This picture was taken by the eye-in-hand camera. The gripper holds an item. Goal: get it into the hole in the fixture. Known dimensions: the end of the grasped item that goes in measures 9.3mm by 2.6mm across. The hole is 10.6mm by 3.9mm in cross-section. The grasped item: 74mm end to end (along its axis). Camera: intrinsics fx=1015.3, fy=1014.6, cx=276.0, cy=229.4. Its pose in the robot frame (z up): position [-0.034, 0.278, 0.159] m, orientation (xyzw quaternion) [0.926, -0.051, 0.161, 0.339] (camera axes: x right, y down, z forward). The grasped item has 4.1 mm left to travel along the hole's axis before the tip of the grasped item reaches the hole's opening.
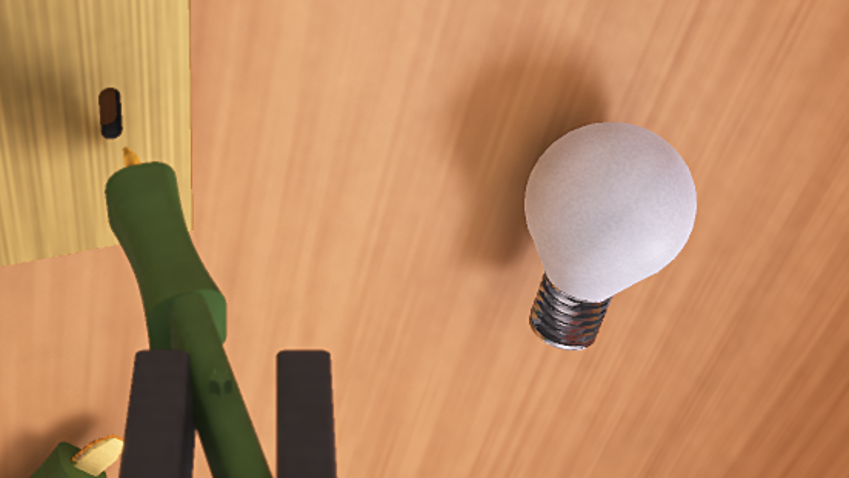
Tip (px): (126, 156)
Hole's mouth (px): (110, 113)
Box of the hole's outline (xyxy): [98, 87, 122, 139]
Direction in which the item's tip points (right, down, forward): [-0.32, -0.69, 0.65]
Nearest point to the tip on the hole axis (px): (115, 126)
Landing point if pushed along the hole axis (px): (121, 143)
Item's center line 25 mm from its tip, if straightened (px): (162, 245)
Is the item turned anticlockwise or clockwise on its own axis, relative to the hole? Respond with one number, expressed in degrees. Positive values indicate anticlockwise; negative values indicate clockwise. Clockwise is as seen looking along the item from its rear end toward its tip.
3
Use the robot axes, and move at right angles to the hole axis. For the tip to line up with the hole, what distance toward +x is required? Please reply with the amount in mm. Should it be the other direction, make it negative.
-1.3
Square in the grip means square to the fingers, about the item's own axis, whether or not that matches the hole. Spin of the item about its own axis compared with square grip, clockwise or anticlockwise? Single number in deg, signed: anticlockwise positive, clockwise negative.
-2
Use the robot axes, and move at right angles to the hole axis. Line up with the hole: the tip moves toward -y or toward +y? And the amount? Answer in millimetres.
6.5 mm +y
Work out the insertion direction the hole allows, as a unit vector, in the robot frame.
[0.00, 0.00, -1.00]
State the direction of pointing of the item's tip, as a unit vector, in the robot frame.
[0.01, 0.10, -1.00]
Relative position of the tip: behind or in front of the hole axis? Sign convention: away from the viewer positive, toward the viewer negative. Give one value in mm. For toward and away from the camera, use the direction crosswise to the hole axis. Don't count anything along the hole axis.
6.6
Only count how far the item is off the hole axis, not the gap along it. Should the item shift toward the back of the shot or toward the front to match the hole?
Toward the front
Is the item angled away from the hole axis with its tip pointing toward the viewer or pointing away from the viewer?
Toward
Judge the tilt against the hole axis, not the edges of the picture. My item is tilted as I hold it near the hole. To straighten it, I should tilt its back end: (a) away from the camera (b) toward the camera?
b
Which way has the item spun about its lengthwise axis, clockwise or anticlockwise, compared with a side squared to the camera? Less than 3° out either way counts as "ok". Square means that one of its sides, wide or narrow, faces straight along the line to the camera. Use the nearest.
Clockwise
